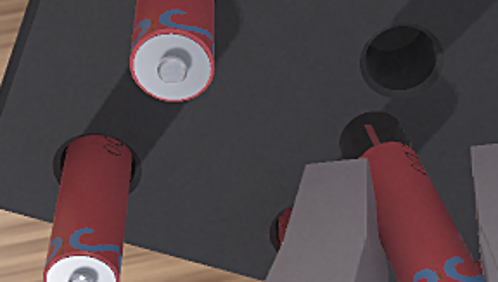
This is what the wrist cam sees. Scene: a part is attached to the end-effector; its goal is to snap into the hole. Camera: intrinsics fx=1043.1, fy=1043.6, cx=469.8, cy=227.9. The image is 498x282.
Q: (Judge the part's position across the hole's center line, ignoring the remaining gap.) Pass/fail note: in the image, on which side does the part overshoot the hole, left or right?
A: Left
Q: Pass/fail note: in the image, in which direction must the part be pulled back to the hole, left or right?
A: Right
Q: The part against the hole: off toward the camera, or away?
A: away
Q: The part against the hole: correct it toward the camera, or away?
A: toward the camera
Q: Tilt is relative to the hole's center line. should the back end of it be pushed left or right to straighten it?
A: left
